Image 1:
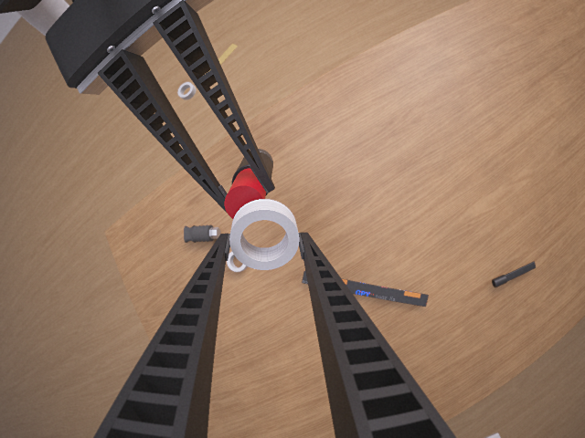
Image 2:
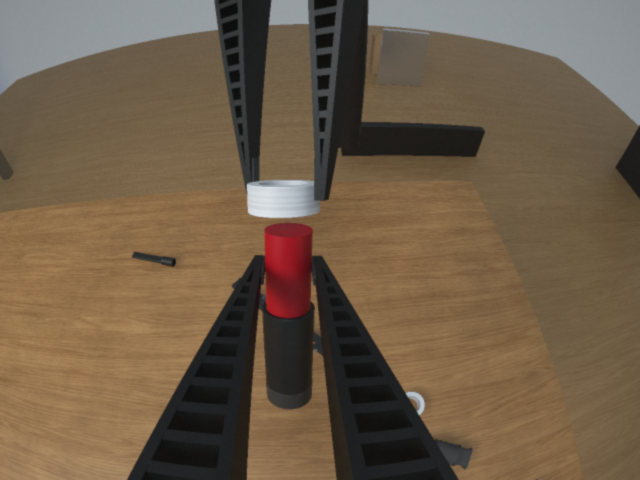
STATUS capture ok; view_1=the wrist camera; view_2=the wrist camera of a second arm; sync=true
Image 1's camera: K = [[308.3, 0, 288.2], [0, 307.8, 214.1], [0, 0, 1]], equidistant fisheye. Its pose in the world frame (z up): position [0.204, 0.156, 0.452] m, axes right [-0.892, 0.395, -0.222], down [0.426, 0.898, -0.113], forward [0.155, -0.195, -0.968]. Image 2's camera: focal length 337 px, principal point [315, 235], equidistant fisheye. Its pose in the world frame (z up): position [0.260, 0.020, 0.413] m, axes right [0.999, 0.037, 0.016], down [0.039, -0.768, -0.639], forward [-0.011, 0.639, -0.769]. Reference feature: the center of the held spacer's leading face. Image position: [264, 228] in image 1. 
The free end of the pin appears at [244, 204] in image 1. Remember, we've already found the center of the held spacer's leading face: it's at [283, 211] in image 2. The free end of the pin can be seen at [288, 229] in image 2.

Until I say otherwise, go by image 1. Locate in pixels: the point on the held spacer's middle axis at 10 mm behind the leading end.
[264, 238]
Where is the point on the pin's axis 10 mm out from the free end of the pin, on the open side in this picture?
[241, 211]
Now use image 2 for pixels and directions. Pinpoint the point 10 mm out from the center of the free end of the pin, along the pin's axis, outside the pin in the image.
[288, 206]
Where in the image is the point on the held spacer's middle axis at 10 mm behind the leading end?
[283, 189]
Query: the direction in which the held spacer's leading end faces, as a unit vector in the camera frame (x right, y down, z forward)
[0.00, 0.97, 0.25]
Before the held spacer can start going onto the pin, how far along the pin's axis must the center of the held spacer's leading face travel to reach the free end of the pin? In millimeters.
4.0 mm
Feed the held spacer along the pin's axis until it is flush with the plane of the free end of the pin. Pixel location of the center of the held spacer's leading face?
[283, 219]
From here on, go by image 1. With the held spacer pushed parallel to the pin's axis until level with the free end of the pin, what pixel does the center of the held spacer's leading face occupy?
[264, 225]
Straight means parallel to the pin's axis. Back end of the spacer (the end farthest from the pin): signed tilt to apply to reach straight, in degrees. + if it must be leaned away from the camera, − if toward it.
-2°
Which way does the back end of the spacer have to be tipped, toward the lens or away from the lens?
Toward the lens
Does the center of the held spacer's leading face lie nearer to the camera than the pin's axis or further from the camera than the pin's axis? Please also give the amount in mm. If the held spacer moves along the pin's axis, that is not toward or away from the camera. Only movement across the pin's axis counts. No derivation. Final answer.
further, 9.1 mm
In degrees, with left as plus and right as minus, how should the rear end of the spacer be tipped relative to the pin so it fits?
+4°
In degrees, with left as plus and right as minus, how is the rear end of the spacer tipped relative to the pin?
-4°
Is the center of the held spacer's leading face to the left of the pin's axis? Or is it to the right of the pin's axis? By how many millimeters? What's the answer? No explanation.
right, 12.7 mm
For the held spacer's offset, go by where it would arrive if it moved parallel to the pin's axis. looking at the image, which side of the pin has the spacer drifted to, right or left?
right
